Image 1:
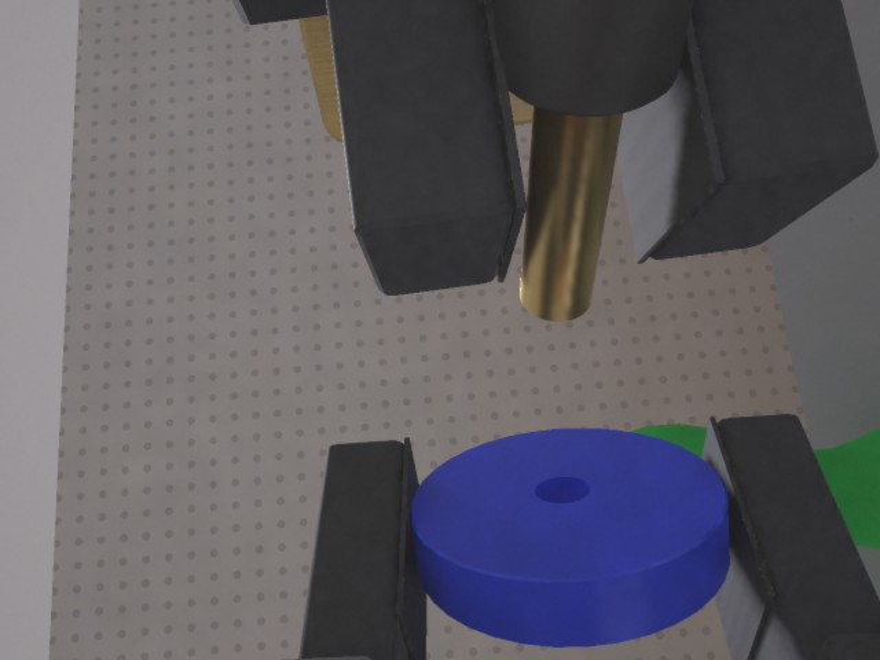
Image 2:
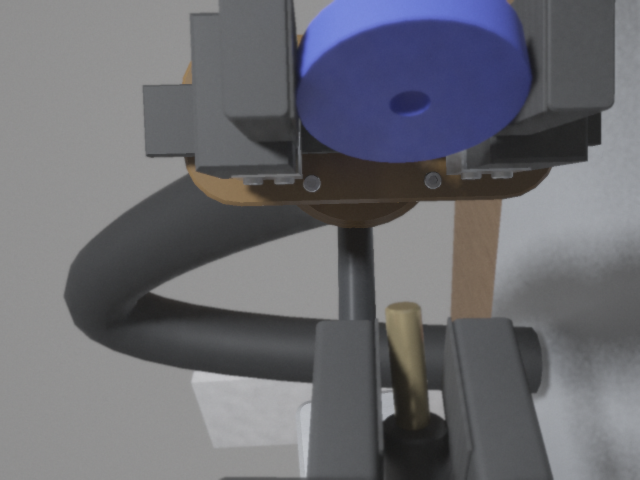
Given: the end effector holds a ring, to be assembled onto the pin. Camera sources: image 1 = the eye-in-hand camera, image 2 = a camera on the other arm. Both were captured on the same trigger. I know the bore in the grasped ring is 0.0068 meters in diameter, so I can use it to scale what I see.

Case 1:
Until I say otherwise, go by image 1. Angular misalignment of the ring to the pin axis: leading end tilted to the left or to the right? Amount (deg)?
13 deg left
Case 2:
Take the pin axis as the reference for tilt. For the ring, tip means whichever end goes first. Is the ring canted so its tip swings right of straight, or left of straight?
Left
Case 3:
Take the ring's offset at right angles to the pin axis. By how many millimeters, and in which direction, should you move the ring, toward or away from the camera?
2 mm toward the camera
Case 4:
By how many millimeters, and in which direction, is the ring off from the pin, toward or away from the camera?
2 mm away from the camera
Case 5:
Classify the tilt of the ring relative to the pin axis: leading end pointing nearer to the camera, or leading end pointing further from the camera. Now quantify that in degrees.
30 deg further
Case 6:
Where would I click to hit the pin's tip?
(555, 299)
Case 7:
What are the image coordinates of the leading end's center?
(562, 489)
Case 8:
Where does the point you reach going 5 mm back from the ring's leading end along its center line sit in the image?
(566, 525)
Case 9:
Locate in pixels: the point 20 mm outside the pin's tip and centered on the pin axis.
(539, 428)
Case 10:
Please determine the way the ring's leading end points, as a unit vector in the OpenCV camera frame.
[-0.13, -0.96, -0.26]
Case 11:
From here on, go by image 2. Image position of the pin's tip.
(402, 305)
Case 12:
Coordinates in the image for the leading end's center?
(409, 103)
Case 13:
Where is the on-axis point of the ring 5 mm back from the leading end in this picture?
(408, 79)
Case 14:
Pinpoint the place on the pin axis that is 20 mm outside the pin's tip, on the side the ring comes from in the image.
(392, 193)
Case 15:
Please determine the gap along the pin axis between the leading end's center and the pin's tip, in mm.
35
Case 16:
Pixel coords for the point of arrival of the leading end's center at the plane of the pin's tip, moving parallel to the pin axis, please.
(426, 305)
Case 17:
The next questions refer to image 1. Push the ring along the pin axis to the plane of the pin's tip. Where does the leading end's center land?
(598, 289)
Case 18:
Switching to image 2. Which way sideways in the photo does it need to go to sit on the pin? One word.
left
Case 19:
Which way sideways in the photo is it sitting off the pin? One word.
right
